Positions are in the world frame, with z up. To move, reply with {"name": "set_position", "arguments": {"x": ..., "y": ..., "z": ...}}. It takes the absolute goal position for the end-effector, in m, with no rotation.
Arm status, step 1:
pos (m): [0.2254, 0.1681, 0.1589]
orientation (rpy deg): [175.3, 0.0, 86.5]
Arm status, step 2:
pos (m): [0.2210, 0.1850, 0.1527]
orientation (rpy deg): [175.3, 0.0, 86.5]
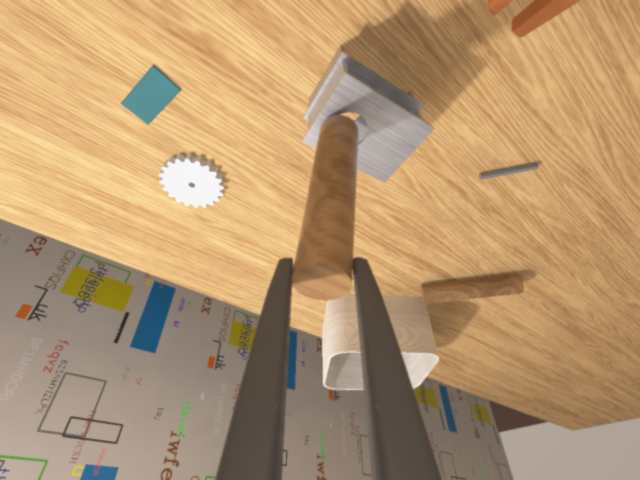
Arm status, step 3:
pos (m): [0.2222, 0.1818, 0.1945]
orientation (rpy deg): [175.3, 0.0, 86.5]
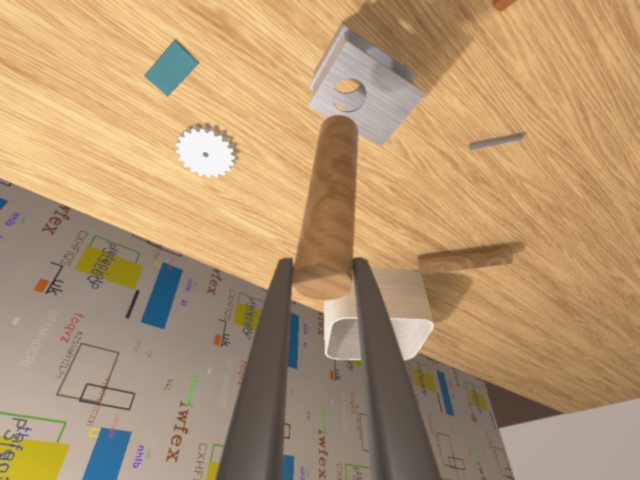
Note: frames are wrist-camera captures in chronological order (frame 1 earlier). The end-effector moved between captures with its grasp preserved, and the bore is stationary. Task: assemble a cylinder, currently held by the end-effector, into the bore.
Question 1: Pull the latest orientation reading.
[175.3, 0.0, 86.5]
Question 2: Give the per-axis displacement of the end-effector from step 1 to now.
[-0.0032, 0.0137, 0.0356]
